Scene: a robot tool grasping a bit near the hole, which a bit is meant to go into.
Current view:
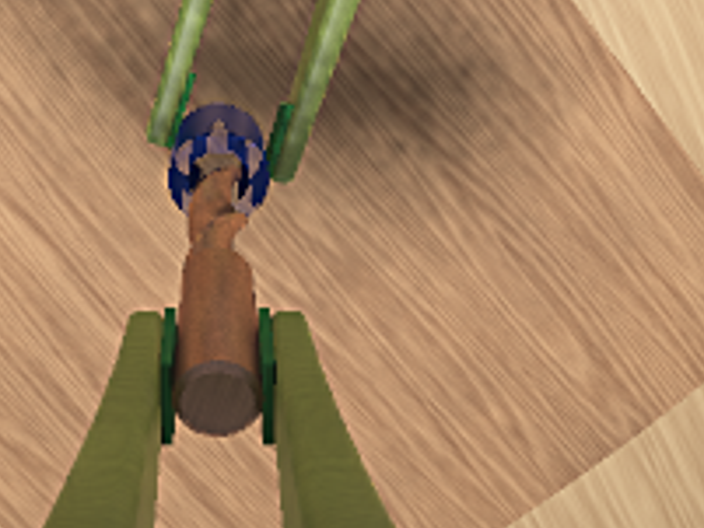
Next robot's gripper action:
It's lined up and straight, so push it straight in.
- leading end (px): (217, 181)
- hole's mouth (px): (218, 180)
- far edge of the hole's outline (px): (218, 208)
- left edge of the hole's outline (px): (187, 180)
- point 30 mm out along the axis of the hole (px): (219, 236)
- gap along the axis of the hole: 0.4 mm
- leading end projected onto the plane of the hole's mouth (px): (217, 181)
